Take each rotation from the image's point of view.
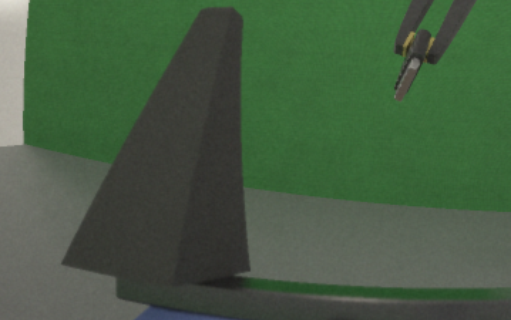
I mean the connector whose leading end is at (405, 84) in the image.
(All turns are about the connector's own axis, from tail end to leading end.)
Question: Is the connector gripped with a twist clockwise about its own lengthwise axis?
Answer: Yes

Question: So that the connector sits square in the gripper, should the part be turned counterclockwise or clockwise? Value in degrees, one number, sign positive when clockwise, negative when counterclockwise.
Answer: -14
